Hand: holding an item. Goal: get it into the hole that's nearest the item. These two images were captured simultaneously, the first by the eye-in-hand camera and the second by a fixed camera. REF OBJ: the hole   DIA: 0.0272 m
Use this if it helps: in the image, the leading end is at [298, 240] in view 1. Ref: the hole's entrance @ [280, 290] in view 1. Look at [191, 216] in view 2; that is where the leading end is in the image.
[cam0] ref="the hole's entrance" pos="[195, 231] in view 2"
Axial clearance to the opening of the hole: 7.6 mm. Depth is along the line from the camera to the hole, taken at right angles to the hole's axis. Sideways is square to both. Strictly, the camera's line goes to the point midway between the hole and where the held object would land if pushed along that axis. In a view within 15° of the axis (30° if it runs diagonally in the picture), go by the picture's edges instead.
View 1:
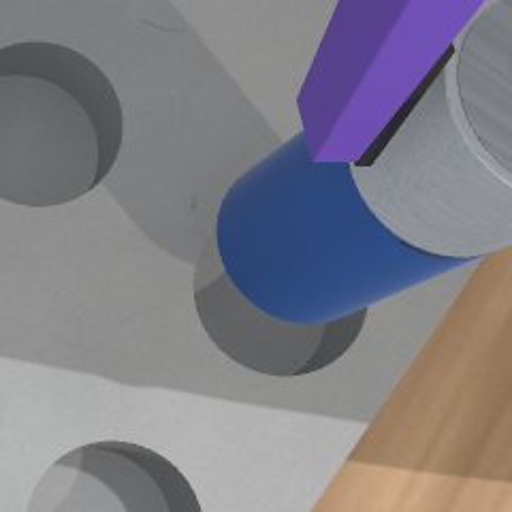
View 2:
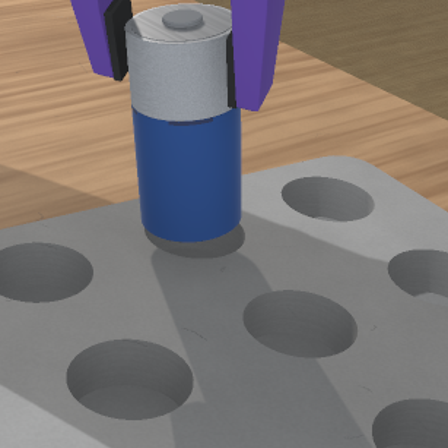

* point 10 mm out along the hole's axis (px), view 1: [311, 275]
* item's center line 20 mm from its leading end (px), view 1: [383, 192]
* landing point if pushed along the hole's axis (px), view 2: [188, 242]
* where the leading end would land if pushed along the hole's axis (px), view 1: [275, 253]

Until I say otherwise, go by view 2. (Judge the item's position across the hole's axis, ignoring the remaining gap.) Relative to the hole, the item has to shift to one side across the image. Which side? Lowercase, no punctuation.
right

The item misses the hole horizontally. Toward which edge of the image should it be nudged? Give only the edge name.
right

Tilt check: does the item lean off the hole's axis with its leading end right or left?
right

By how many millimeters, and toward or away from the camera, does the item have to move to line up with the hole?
5.7 mm away from the camera.

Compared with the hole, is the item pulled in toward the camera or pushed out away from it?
Pulled in

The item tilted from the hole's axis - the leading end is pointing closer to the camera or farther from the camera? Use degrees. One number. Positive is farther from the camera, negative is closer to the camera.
2

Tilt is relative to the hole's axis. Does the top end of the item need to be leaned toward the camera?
No
